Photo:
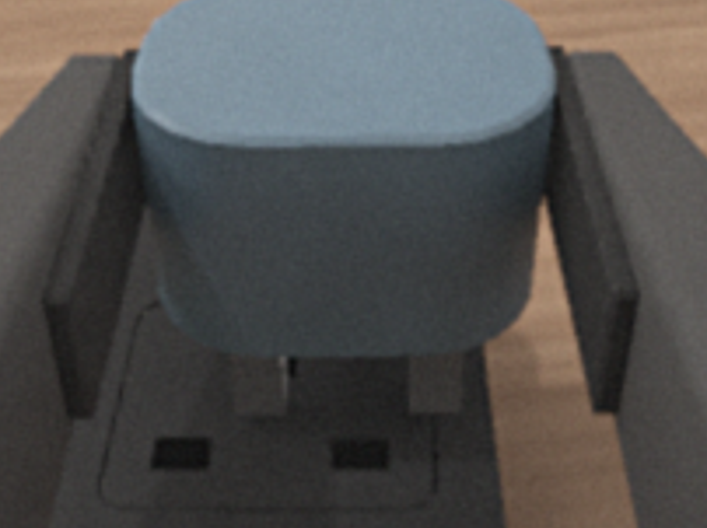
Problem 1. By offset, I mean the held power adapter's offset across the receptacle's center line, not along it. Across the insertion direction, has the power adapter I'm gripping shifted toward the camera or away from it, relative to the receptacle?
It has shifted away from the camera.

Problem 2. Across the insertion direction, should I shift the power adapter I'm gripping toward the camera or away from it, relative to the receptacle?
I should shift it toward the camera.

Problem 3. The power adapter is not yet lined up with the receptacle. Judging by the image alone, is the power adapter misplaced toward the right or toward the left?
Toward the right
